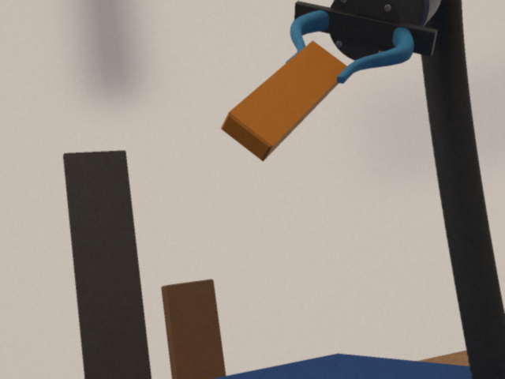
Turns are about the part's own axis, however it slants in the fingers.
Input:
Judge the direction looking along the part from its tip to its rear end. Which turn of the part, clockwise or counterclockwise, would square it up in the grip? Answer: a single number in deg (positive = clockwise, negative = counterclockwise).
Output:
-25.2
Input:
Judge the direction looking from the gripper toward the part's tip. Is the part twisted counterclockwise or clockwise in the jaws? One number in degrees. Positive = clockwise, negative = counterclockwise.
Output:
-25.2
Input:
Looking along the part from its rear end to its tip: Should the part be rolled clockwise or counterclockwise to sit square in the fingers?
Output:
clockwise
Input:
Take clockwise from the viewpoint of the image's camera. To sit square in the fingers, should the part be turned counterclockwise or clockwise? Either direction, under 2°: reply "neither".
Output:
counterclockwise
